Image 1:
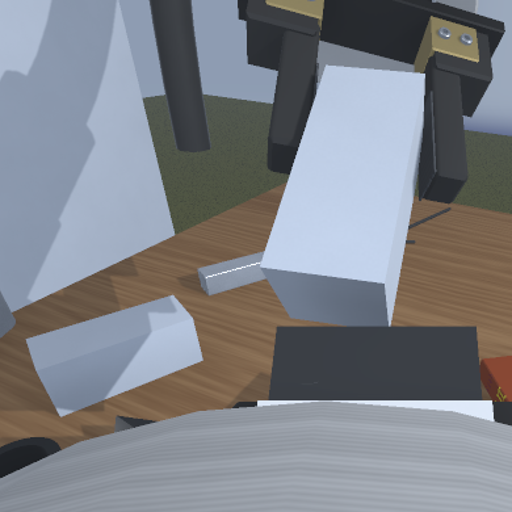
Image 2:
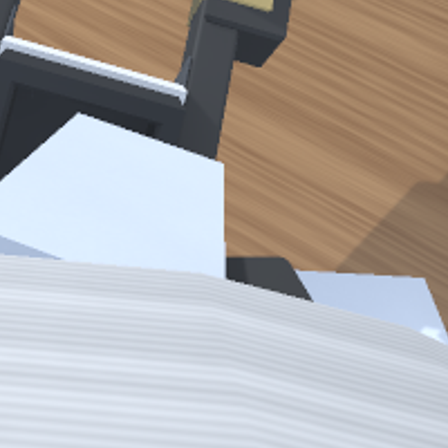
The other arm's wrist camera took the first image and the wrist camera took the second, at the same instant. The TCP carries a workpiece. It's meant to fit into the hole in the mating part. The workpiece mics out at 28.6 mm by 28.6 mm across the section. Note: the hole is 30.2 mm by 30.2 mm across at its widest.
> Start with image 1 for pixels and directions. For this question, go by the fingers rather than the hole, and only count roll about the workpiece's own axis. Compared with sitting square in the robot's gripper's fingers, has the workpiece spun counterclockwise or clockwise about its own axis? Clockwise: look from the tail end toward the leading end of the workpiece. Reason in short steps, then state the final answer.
Across its leading end, its midline runs from [276, 295] to [387, 310]
Square in the fingers, that would run from [274, 288] to [385, 317]
So it's rolled about 18° clockwise
Final answer: Clockwise
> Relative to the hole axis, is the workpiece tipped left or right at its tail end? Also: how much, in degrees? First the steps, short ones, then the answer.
Leading end at [331, 303]
50 mm back along its center line: [368, 152]
If it were straight, that would be at [340, 150]
The difference has a component of 27.2 px right
At about 3.39 px/mm, that's 27.2 / 3.39 = 8.0 mm
Its tail end leans asin(8.0 / 50) = 9° that way, so its leading end points left
Final answer: Right, 9°
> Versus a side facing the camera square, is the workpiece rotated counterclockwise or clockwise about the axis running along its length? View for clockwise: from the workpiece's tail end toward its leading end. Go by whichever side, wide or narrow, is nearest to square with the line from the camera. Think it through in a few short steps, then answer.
Across its leading end, its midline runs from [276, 295] to [387, 310]
Square to the camera, that would run from [274, 289] to [386, 316]
So it's rolled about 15° clockwise
Final answer: Clockwise
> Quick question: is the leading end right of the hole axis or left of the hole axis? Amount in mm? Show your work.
Leading end at [331, 303], hole at [379, 357]
Gap along the axis ≈ 13.9 mm
Pushed straight in, it lands at [328, 355]
Its miss has a component of 51.5 px left
Scale that way ≈ 4.18 px/mm
Offset = 51.5 / 4.18 = 12.3 mm
Final answer: Left, 12.3 mm
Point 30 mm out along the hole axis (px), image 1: [381, 250]
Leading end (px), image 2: [126, 207]
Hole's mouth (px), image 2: [66, 174]
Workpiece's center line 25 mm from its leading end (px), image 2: [107, 251]
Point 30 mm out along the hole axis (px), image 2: [58, 225]
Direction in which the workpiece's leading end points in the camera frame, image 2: [0.17, -0.16, 0.97]
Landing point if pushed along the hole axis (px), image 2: [124, 185]
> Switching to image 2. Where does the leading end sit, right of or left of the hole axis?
Right
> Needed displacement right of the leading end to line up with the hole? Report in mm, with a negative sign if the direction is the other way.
-12.2
